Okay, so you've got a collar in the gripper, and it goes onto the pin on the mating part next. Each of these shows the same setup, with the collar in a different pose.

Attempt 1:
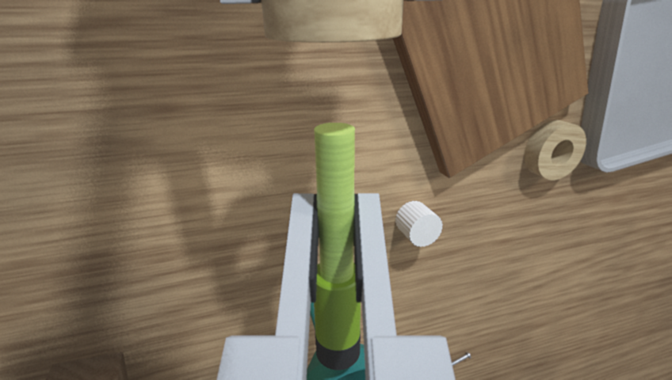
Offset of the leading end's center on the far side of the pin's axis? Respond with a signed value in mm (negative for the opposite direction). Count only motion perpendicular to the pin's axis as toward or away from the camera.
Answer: 0

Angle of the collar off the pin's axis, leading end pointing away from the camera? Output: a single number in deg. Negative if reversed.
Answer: 0

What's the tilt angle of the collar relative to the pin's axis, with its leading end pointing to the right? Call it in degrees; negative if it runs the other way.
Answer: 0

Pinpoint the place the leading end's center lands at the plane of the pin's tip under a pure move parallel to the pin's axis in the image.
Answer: (334, 128)

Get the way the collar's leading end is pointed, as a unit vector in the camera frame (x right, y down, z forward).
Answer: [0.01, 0.89, 0.46]

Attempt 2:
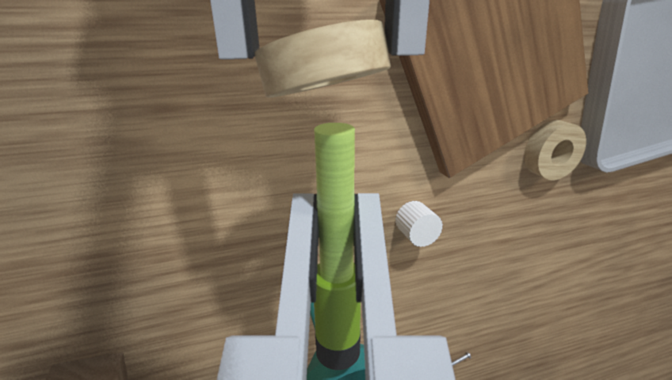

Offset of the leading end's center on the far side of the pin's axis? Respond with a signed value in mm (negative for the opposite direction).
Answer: 1

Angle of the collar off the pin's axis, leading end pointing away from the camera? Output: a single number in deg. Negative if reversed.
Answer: -14

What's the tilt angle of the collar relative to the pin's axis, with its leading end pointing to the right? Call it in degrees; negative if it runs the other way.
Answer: 12

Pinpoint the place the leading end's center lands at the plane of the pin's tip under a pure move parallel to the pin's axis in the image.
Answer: (329, 128)

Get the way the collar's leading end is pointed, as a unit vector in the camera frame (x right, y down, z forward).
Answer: [0.22, 0.95, 0.23]

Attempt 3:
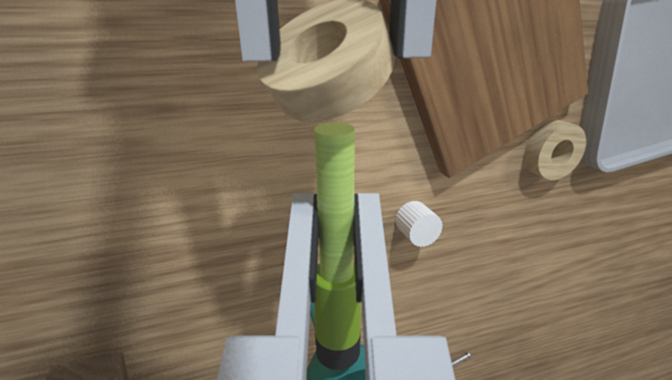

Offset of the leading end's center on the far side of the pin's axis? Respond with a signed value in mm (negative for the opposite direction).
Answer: 3

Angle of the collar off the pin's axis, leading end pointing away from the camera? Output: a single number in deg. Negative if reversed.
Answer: 26

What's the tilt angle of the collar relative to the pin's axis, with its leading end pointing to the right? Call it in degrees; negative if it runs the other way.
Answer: 21

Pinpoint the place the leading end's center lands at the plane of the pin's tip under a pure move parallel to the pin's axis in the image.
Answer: (334, 125)

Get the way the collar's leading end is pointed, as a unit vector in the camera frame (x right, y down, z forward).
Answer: [0.36, 0.54, 0.76]

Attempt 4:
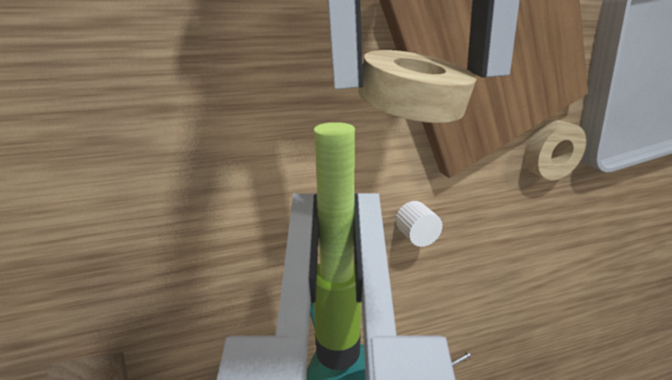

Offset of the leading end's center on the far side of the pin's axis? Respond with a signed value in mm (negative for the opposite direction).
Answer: 19

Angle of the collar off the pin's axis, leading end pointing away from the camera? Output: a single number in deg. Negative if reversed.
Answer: 4

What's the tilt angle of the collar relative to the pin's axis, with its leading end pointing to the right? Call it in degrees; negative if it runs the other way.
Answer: -10

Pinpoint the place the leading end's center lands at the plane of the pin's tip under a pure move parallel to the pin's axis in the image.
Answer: (409, 110)

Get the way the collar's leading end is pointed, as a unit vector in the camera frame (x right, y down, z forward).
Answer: [-0.15, 0.83, 0.54]

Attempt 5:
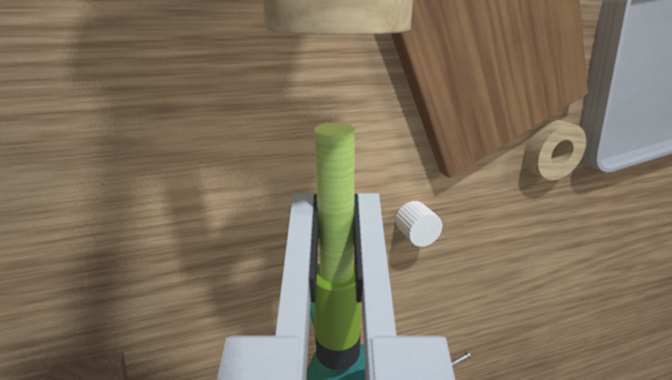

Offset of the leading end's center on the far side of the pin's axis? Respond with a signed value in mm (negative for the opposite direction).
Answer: -6

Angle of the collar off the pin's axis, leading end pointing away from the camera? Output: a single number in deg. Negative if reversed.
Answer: 0

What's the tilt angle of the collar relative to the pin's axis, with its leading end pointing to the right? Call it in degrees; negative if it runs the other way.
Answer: -1

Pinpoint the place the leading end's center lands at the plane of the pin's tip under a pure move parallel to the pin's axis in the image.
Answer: (338, 135)

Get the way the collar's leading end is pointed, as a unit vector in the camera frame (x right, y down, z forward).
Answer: [-0.01, 0.89, 0.46]

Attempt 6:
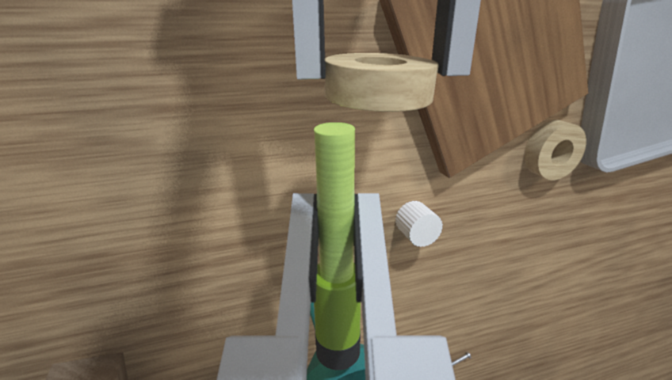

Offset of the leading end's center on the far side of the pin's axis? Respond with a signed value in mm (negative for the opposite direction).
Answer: 18

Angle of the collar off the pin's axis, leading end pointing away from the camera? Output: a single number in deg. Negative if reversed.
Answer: 0

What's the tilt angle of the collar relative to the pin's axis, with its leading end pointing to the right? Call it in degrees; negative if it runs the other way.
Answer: -2

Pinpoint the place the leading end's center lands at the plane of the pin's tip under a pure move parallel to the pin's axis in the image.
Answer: (377, 110)

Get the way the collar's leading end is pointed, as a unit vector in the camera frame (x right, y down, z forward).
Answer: [-0.03, 0.89, 0.46]

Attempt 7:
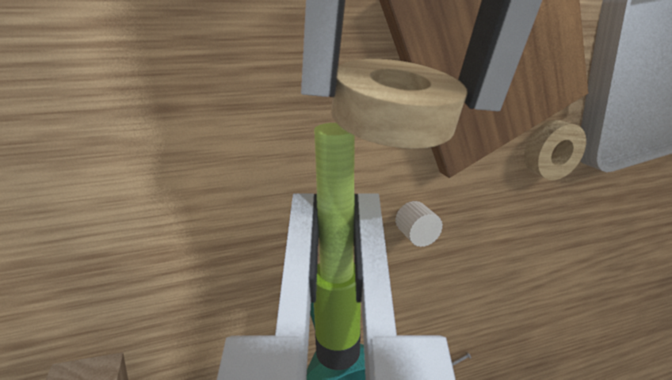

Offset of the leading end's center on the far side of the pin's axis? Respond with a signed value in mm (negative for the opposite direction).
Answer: 0

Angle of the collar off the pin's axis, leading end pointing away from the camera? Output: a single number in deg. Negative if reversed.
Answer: 7

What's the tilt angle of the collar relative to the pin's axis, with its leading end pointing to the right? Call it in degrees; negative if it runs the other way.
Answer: -7

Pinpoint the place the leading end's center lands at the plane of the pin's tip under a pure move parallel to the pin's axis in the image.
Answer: (391, 129)

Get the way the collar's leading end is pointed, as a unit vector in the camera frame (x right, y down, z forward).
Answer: [-0.10, 0.81, 0.57]

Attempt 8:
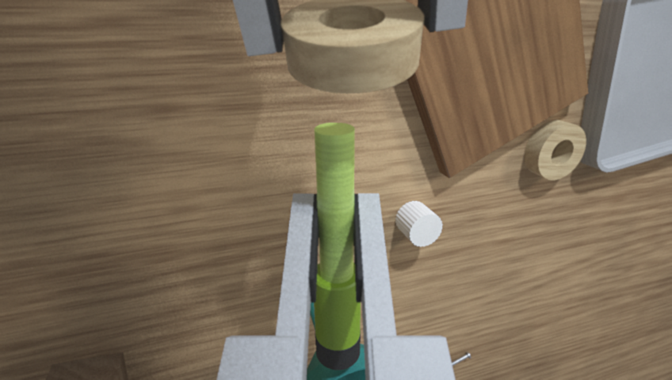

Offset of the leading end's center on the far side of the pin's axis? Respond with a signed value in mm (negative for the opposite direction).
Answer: 0

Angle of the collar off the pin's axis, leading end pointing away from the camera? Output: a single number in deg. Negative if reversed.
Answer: 16

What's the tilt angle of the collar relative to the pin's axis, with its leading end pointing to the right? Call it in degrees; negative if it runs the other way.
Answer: 2

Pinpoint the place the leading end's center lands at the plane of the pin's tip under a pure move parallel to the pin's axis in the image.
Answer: (352, 128)

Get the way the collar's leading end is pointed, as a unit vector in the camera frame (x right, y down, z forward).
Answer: [0.05, 0.72, 0.69]
